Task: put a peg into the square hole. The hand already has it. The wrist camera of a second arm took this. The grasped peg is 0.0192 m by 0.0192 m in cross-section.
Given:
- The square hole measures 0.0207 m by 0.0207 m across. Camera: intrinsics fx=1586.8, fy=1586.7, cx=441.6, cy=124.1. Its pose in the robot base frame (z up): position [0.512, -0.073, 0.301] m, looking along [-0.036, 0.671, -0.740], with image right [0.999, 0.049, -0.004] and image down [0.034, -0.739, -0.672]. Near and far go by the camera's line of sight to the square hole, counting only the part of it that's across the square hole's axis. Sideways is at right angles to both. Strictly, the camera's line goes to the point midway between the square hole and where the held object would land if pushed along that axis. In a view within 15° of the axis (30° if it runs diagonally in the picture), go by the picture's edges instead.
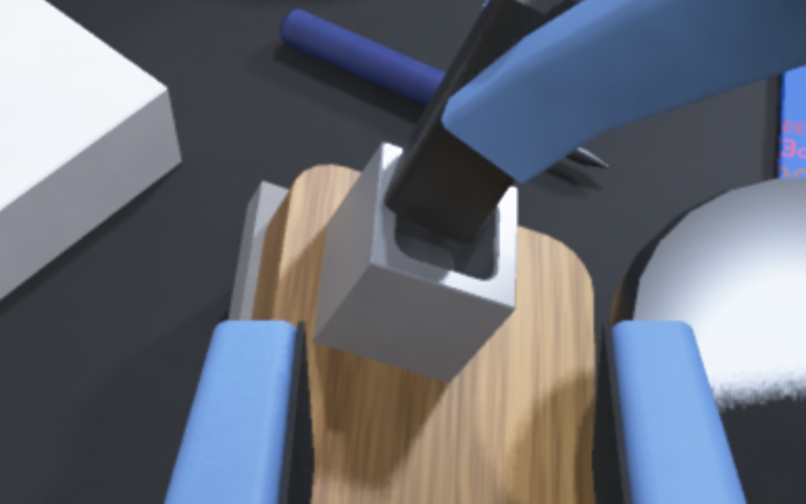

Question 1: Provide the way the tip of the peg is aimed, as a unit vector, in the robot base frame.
[-0.36, 0.03, -0.93]
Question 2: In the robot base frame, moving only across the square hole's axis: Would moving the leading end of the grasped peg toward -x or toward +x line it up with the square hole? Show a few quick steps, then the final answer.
Move to the right ≈ 5.2 mm, along [0.81, -0.43, -0.39]
Move away from the viewer ≈ -2.7 mm, along [0.39, 0.90, -0.19]
x: 5.2 × 0.81 + -2.7 × 0.39 = 3.2 mm
Answer: +x
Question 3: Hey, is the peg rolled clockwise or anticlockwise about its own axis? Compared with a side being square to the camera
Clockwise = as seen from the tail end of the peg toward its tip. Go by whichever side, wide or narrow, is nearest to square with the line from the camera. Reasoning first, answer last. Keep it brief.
Across its tip, its midline runs from (393, 170) to (483, 212)
Square to the camera, that would run from (396, 165) to (481, 218)
So it's rolled about 9° anticlockwise
Answer: Anticlockwise
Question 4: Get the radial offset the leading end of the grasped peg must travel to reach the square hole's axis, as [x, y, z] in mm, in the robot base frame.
[3.1, -4.7, -1.5]
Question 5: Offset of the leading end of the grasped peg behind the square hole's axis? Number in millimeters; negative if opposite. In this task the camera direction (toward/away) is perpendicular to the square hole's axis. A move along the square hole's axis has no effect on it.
2.7
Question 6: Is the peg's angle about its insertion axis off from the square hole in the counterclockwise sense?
No.
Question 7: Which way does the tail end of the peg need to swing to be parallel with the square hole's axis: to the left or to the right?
Right
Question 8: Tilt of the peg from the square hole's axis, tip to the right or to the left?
Right
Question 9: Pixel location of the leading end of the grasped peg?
(438, 191)
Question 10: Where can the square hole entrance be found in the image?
(448, 223)
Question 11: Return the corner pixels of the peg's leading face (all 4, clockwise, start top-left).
(407, 136), (495, 178), (471, 249), (379, 206)
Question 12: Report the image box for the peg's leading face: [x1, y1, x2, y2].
[379, 136, 495, 249]
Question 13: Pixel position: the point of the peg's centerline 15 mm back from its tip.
(467, 146)
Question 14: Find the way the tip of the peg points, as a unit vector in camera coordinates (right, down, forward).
[-0.36, 0.59, 0.72]
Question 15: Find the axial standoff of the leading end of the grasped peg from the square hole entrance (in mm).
2.5 mm
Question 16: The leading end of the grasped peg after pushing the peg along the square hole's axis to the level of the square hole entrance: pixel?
(433, 199)
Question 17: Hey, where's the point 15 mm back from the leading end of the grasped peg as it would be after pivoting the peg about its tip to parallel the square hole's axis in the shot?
(473, 146)
